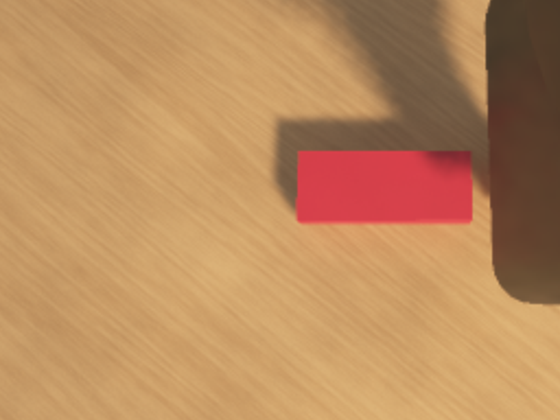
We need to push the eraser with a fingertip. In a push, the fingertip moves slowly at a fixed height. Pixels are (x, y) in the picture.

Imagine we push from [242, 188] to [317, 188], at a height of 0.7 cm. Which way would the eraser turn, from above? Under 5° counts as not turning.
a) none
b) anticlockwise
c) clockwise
a

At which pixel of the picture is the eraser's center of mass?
[385, 188]

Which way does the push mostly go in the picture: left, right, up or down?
right
